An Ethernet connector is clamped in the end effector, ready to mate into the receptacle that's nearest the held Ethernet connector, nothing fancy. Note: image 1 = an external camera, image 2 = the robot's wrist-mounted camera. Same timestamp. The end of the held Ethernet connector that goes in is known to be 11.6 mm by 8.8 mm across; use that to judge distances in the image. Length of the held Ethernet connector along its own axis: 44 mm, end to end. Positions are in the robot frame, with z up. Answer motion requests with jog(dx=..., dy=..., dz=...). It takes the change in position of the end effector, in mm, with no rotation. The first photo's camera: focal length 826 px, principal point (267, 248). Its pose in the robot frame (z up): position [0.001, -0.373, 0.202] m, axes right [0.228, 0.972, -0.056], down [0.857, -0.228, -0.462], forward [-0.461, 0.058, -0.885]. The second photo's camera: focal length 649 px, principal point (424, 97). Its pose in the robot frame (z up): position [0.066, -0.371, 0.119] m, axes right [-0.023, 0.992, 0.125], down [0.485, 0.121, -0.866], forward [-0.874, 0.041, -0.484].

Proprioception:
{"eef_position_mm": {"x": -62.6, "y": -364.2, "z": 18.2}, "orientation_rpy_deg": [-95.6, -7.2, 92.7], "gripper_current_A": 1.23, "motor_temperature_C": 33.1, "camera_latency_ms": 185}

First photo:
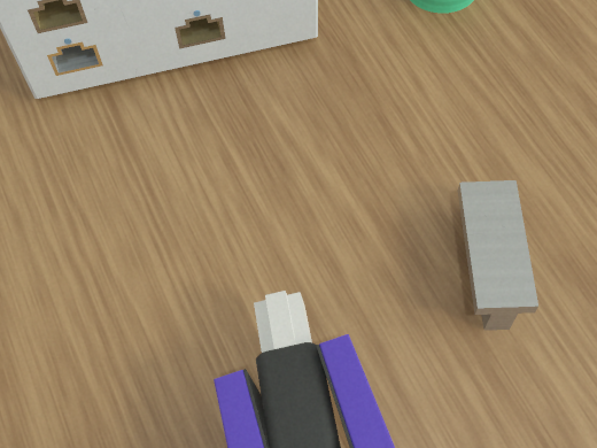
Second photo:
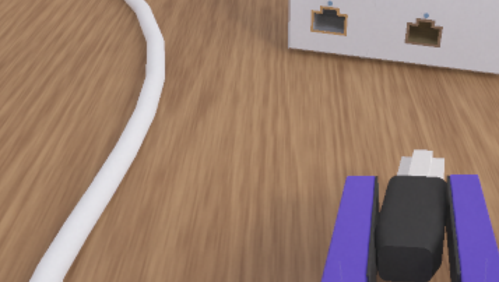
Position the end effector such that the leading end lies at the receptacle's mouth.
jog(dx=-90.6, dy=-2.1, dz=-0.1)
